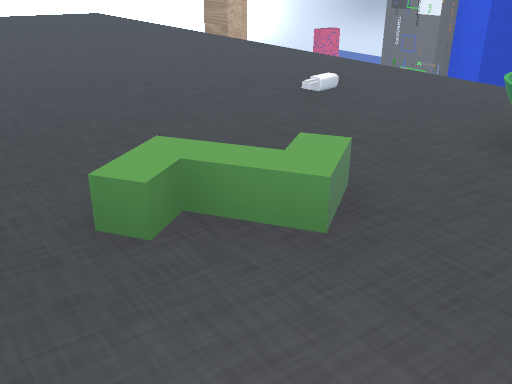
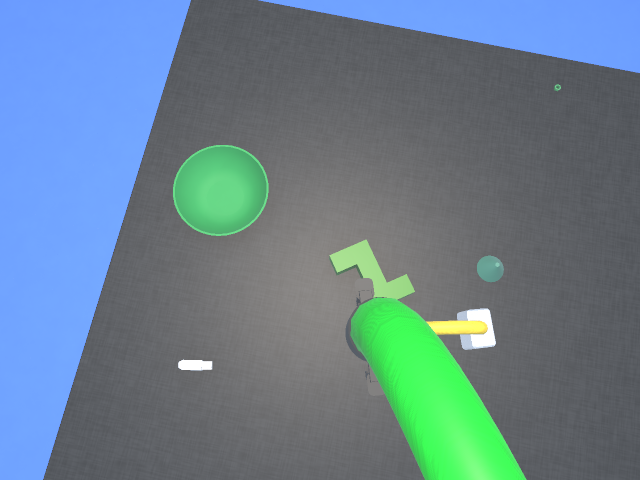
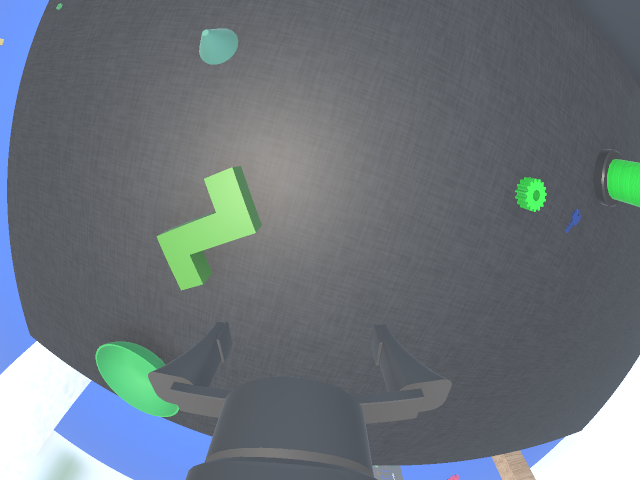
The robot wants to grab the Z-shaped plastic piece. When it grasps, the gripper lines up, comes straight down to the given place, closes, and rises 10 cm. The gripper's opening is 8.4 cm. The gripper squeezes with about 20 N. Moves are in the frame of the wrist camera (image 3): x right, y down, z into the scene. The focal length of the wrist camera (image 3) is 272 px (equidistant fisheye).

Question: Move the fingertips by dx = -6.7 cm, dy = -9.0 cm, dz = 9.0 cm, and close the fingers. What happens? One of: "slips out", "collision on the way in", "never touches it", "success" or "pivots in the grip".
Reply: success

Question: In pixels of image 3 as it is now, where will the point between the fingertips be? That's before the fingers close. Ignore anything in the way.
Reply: (234, 202)
